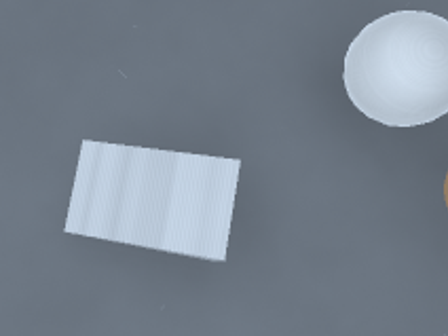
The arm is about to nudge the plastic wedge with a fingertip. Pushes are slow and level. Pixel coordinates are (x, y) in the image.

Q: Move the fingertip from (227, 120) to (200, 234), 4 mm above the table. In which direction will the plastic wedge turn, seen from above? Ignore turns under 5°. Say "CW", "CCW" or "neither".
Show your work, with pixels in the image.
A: In the image, it goes mostly down.
The center of mass is at (169, 202).
The push's line passes right of the center of mass.
Pushing down, right of the center of mass, turns it clockwise.
Answer: CW
